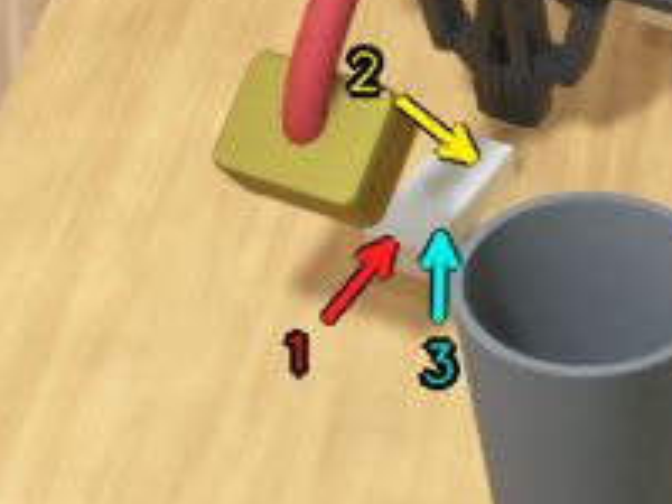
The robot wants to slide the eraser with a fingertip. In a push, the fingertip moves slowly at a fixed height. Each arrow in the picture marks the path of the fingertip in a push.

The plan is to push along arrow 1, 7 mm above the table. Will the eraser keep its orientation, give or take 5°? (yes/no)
yes
